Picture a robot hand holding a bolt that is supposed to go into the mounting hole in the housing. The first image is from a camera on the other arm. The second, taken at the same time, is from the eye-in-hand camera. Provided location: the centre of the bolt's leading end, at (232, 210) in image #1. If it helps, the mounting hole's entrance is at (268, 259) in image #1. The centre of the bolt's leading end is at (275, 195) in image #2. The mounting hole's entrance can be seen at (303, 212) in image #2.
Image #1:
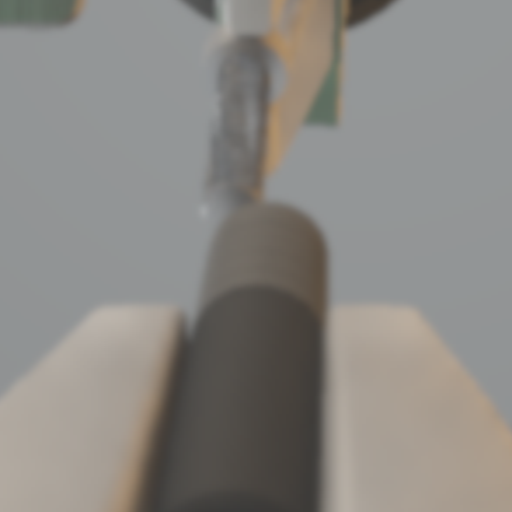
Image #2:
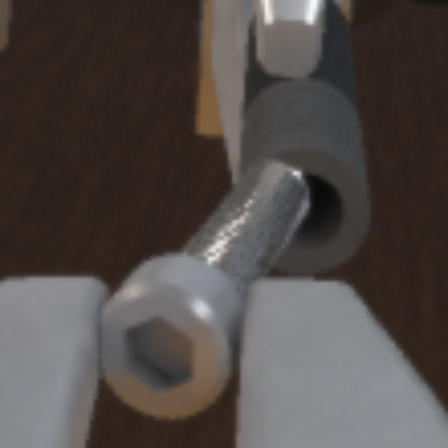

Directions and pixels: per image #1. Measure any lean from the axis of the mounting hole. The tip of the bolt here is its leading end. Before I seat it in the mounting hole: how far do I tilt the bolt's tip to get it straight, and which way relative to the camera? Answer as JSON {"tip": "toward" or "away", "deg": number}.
{"tip": "toward", "deg": 15}
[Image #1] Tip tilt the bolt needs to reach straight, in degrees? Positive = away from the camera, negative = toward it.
-15°
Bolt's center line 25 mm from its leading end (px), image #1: (245, 68)
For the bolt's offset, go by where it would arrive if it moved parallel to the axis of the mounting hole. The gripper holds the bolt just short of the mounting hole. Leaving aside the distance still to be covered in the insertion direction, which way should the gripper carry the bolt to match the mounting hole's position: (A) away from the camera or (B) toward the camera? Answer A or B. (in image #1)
A
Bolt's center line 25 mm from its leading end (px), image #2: (176, 330)
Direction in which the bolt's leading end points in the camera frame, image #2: [0.26, -0.15, 0.96]
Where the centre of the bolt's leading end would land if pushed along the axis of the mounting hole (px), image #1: (228, 233)
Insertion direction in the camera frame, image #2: [0.00, -0.18, 0.98]
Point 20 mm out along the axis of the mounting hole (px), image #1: (277, 178)
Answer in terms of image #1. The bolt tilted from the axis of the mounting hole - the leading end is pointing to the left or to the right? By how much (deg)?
Right, 3°
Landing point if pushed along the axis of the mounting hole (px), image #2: (275, 169)
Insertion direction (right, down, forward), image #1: [0.00, 0.17, -0.99]
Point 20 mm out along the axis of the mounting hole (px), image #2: (305, 325)
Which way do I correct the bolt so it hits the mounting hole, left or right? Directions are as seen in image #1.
right
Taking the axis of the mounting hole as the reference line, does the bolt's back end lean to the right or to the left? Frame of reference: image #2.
Left
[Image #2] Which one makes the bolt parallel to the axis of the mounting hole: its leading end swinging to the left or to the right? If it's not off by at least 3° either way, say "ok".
Left
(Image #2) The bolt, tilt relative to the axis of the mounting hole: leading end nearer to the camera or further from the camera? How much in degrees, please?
Further, 2°
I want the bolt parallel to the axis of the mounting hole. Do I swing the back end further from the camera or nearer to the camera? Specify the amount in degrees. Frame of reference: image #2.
Further, 2°
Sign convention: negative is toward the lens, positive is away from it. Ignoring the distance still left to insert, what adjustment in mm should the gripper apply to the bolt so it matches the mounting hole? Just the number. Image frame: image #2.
3.8
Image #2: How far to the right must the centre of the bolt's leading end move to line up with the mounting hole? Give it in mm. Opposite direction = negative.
+2.3
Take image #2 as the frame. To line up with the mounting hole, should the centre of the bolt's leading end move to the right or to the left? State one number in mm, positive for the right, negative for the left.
+2.3
